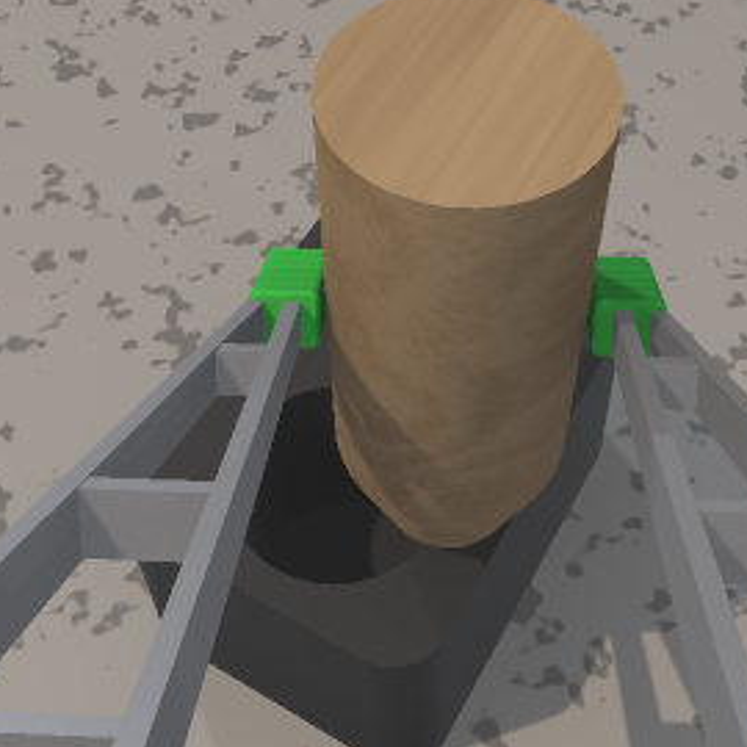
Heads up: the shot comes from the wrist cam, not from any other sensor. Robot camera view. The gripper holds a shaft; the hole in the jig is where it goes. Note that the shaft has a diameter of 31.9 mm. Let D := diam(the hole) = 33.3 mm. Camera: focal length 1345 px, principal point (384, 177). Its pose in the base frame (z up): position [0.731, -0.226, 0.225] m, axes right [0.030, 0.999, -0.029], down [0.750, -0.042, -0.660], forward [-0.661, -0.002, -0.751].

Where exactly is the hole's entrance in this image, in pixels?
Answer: (337, 480)
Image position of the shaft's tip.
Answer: (446, 488)
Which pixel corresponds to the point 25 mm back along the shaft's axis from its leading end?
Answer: (451, 398)
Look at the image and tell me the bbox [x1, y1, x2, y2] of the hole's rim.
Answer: [227, 386, 446, 583]
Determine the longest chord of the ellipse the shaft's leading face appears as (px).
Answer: 128
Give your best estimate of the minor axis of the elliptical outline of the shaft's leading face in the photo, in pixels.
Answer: 115
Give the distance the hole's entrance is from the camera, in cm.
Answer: 20.8 cm
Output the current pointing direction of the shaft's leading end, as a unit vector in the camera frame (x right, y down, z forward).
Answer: [0.01, 0.66, 0.75]
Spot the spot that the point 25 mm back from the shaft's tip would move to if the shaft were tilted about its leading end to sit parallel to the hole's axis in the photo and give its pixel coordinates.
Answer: (447, 398)
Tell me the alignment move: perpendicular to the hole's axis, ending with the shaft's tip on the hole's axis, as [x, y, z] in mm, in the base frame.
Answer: [-3.0, -16.3, 0.0]
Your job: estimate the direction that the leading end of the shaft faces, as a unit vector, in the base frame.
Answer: [0.00, -0.02, -1.00]
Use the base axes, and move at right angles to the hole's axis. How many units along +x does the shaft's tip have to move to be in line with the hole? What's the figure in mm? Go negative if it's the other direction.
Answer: -3
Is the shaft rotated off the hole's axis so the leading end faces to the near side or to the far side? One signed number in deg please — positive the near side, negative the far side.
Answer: 0
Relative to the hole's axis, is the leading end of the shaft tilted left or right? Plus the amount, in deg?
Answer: 1° left
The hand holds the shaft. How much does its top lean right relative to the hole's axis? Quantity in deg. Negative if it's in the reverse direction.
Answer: +1
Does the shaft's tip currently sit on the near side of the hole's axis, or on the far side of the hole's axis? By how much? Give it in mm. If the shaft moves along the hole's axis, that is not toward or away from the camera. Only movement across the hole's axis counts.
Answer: 3 mm to the near side
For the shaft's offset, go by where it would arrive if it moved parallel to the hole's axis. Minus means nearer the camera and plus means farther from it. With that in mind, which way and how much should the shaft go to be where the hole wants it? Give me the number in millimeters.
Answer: +3 mm
